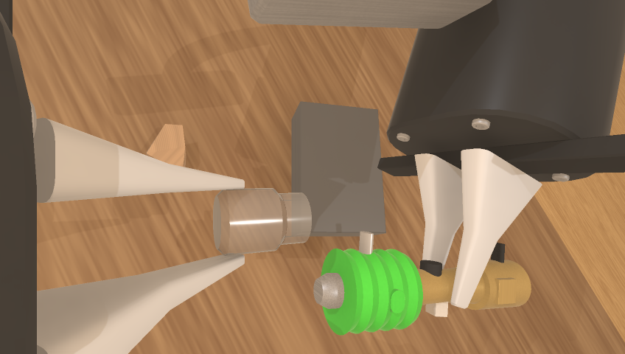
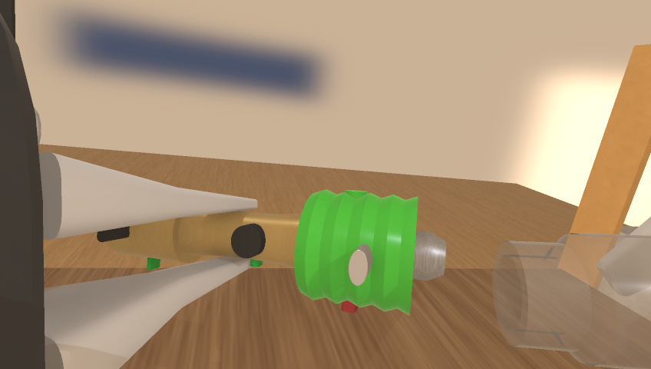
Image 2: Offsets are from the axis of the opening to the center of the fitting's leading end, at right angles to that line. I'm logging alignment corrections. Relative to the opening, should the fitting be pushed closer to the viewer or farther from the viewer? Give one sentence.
It should be pushed closer to the viewer.

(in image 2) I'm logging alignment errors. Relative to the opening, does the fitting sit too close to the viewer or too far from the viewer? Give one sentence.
It sits too far from the viewer.

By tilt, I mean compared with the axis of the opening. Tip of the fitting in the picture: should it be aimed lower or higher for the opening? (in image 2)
higher

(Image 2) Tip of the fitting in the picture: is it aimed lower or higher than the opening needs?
lower

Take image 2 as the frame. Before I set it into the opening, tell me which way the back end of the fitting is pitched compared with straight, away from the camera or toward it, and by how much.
Away from the camera by 4°

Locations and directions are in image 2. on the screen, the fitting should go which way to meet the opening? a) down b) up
a

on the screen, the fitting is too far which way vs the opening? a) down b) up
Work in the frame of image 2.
b

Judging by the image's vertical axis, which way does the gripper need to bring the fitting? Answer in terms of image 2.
Down
